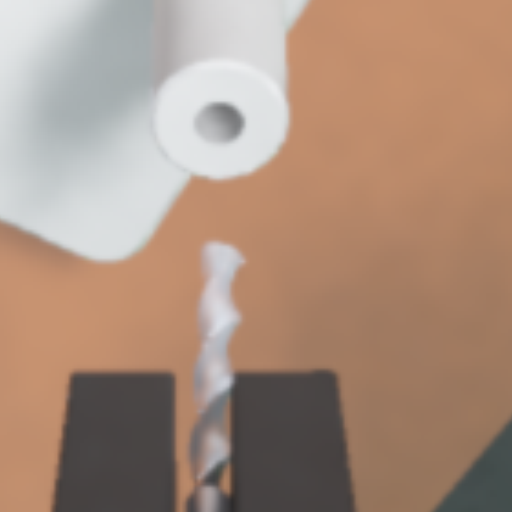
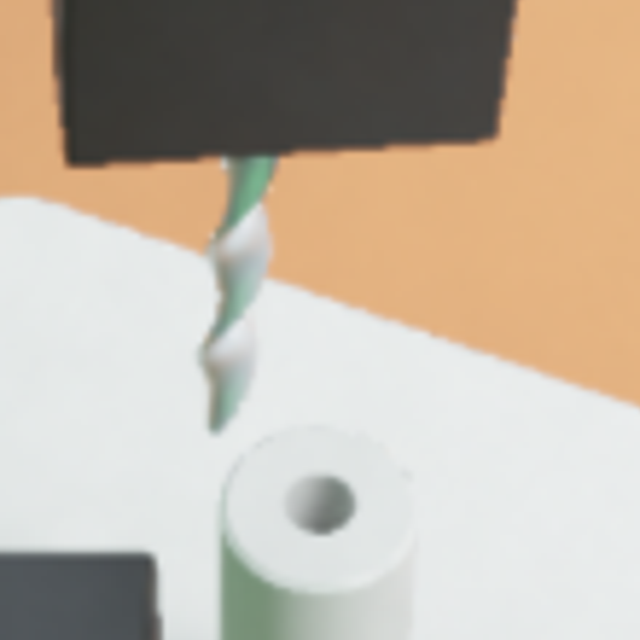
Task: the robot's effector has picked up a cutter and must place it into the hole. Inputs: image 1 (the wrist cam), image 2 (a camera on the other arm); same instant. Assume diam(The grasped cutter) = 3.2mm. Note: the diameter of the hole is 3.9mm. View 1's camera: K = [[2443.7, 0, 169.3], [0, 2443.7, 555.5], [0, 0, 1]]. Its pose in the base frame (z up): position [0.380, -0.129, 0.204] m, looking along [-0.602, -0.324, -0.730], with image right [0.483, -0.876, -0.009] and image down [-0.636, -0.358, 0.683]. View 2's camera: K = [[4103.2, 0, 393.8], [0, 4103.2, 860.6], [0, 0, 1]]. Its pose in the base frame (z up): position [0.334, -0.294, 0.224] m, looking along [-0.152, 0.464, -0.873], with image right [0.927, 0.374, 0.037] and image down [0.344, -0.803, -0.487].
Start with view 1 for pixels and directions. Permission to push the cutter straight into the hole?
No. Swing the cutter's rear end 4° to the far side, pivoting on its leading end. Move the cutter 5 mm to the near side. Then guide it straight in.
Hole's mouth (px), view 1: [219, 123]
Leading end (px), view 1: [222, 252]
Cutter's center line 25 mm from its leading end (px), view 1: [212, 454]
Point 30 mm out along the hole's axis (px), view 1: [221, 371]
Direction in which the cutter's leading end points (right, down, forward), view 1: [0.04, -0.63, 0.77]
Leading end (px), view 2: [220, 411]
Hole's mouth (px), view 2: [320, 503]
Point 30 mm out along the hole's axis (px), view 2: [333, 136]
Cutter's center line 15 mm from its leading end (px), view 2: [240, 216]
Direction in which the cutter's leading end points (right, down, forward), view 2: [-0.10, 0.52, 0.85]
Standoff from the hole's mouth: 9 mm
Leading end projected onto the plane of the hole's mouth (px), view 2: [220, 515]
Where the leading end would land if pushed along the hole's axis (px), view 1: [221, 181]
